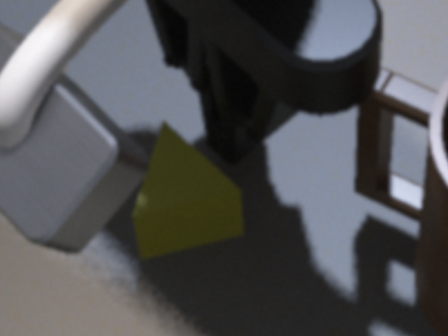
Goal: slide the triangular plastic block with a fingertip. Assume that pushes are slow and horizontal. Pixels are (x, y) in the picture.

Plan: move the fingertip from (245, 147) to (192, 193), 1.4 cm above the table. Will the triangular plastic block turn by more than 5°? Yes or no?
No
